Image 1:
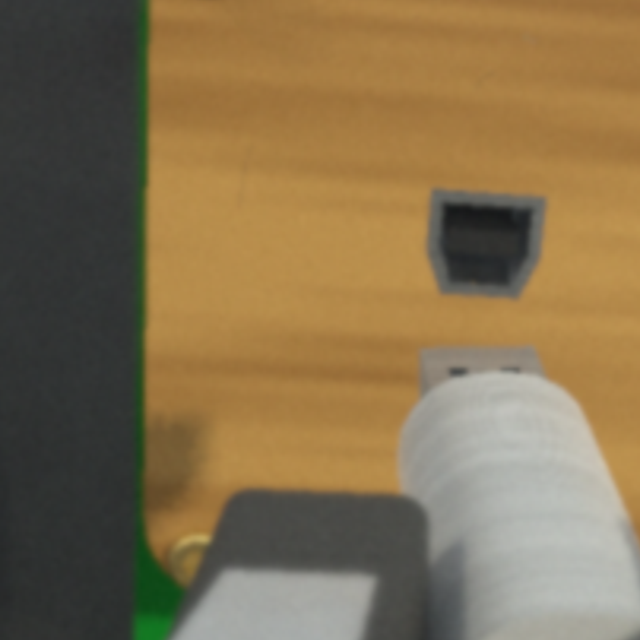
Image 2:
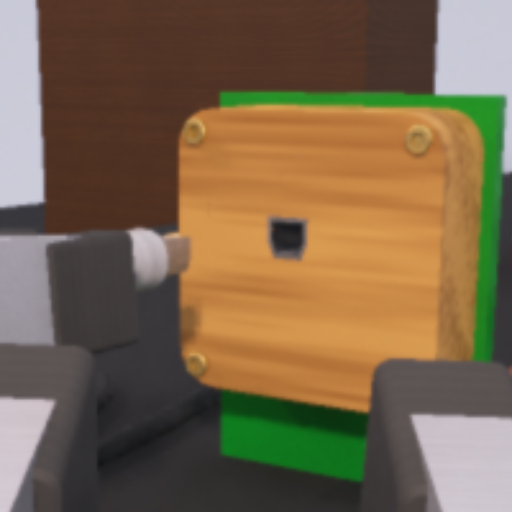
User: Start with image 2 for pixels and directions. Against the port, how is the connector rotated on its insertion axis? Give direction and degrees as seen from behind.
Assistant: Anticlockwise 4°

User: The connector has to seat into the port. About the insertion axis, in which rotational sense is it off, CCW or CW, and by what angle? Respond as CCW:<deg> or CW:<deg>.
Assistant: CCW:4

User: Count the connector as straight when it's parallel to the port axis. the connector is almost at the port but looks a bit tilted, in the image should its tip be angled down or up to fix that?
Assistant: its tip should be angled up.

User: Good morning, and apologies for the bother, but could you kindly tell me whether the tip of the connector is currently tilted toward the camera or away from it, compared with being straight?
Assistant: Away

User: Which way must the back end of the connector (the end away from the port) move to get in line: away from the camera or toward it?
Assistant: Away from the camera

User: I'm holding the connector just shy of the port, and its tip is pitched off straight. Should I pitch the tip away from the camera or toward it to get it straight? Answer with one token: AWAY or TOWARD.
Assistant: TOWARD

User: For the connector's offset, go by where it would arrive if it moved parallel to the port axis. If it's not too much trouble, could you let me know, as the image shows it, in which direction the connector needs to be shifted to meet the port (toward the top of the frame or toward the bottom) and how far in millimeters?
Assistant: Toward the bottom of the frame, 3 mm

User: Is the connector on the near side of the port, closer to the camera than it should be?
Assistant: No
